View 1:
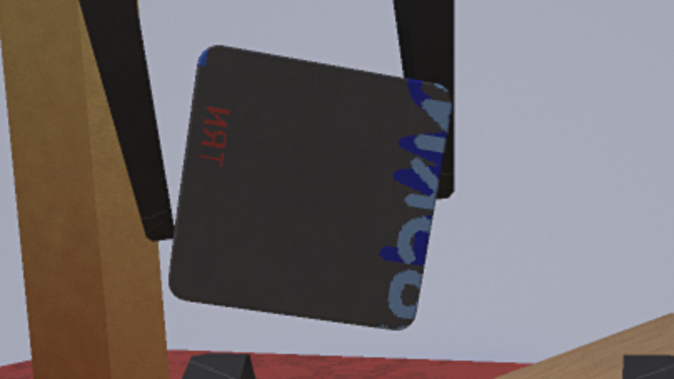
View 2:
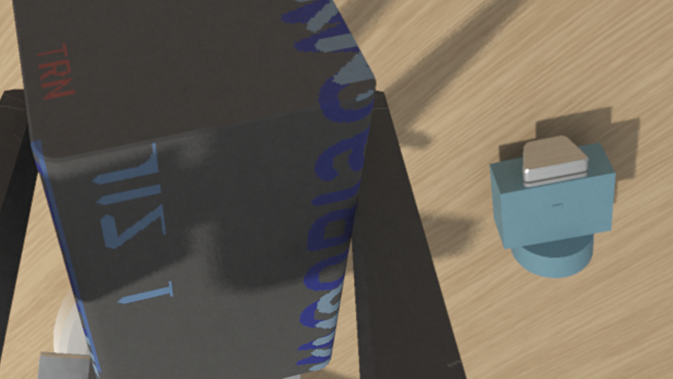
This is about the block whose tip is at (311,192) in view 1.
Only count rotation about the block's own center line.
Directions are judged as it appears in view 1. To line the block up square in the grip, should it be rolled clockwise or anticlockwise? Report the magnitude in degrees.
17.1° anticlockwise
